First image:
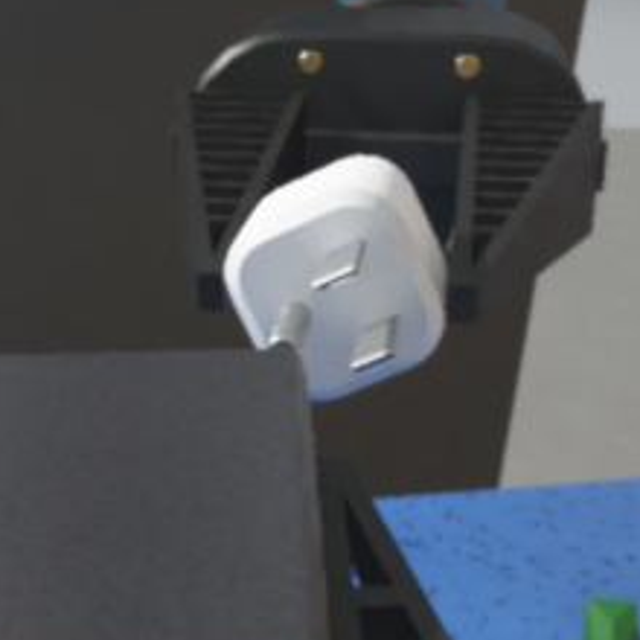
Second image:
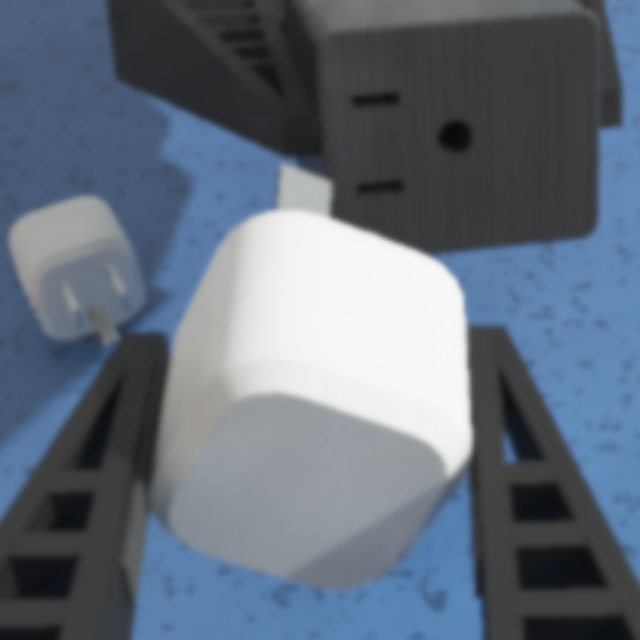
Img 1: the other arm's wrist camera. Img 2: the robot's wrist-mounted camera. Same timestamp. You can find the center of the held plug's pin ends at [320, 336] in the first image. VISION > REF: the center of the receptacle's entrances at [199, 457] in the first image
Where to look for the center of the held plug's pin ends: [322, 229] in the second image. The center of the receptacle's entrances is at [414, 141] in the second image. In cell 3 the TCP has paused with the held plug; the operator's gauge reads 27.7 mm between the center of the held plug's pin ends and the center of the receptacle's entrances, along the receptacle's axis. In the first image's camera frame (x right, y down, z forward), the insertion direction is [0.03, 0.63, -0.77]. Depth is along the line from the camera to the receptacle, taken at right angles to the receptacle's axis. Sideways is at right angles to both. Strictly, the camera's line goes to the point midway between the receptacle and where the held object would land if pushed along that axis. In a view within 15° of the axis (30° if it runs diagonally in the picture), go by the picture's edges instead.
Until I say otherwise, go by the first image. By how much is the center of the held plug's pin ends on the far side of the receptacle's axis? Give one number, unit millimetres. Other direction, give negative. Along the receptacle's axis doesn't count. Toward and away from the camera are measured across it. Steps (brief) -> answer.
The first image: tip at [320, 336], receptacle at [199, 457]
The second image: tip at [322, 229], receptacle at [414, 141]
Let g be the gap along the axis, d the offset away from the first image's camera, and s the offset to the right in the first image
s ≈ 16.6 mm
In the first image it looks 16.8 mm out along the axis: 0.64 g - 0.76 d + 0.06 s = 16.8
In the second image it looks 2.5 mm out along the axis: 0.32 g + 0.8 d - 0.51 s = 2.5
Solving: g = 27.8 mm, d = 2.6 mm
Answer: 2.6
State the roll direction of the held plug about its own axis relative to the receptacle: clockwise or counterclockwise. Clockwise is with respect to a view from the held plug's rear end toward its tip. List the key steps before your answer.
Across its tip, its midline runs from [267, 358] to [374, 312]
Matched to the receptacle, that would run from [261, 332] to [379, 339]
So it's rolled about 27° clockwise
Answer: Clockwise
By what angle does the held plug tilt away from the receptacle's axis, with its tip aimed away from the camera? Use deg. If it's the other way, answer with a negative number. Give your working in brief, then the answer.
Tip at [320, 336]
30 mm back along its center line: [340, 277]
If it were straight, that would be at [307, 223]
The difference has a component of 50.2 px away from the camera
At about 5.51 px/mm, that's 50.2 / 5.51 = 9.1 mm
Its rear end leans asin(9.1 / 30) = 18° that way, so its tip points toward the camera
Answer: -18
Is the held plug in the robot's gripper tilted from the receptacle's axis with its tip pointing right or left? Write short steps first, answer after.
Tip at [320, 336]
30 mm back along its center line: [340, 277]
If it were straight, that would be at [307, 223]
The difference has a component of 31.3 px right
At about 6.45 px/mm, that's 31.3 / 6.45 = 4.9 mm
Its rear end leans asin(4.9 / 30) = 9° that way, so its tip points left
Answer: Left
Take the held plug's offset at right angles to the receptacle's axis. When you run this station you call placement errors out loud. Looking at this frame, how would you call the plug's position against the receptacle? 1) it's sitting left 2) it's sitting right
2
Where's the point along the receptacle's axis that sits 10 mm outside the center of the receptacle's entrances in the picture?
[199, 407]
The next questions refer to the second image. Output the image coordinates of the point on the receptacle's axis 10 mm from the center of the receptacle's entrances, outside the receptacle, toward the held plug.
[427, 161]
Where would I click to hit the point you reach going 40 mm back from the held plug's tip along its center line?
[309, 461]
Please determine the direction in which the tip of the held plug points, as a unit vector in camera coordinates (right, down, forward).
[-0.01, -0.65, 0.76]
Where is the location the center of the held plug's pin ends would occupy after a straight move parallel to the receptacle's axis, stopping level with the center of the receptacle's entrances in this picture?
[297, 166]
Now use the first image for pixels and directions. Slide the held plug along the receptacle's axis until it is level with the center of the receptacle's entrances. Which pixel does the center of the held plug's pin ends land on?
[334, 466]
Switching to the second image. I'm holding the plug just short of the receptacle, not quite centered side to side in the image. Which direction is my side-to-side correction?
Rightward.
